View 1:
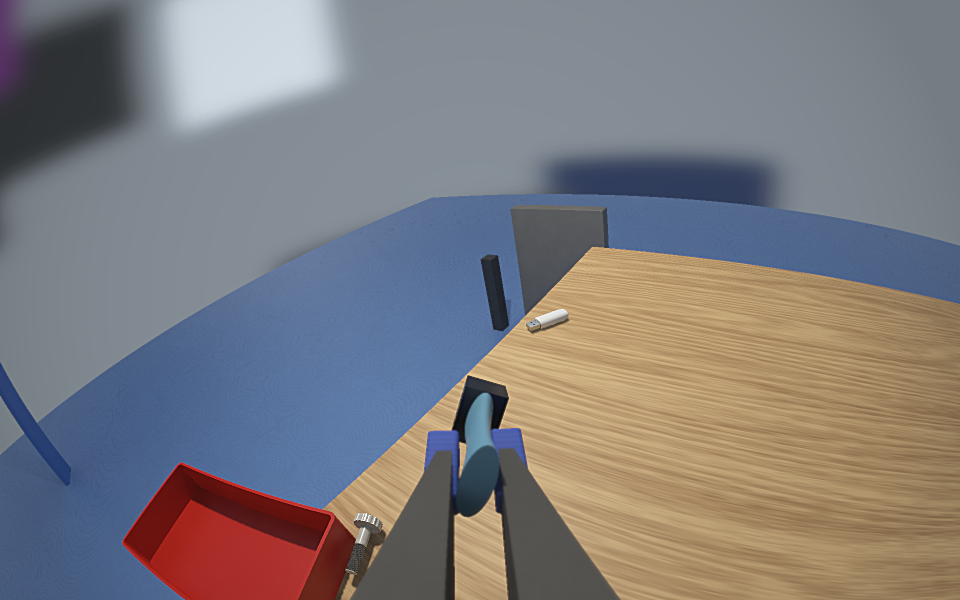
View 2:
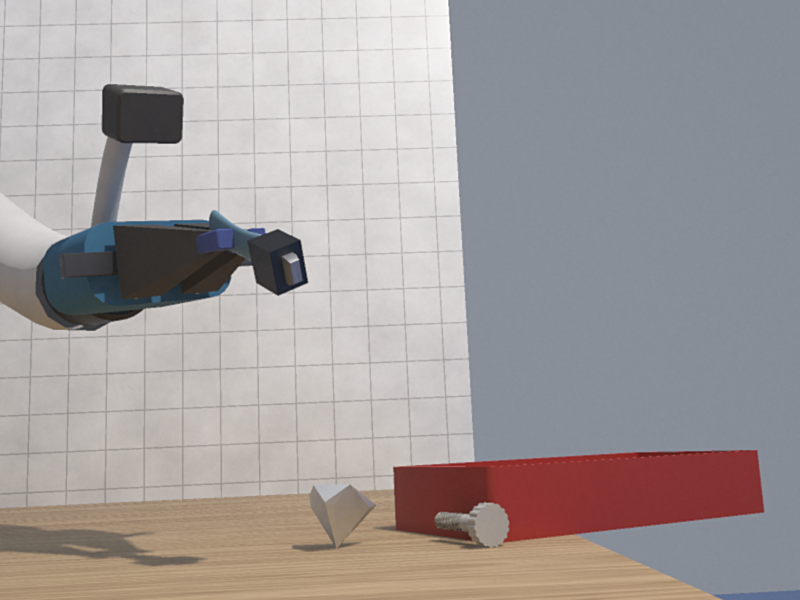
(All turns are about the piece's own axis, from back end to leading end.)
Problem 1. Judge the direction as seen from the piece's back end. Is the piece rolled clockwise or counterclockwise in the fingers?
clockwise

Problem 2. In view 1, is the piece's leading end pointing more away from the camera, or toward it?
away

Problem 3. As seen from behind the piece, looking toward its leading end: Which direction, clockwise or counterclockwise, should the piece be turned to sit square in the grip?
counterclockwise

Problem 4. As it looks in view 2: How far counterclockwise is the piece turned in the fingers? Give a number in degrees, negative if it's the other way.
+18.3

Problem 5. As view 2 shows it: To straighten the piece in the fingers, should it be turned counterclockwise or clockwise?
clockwise
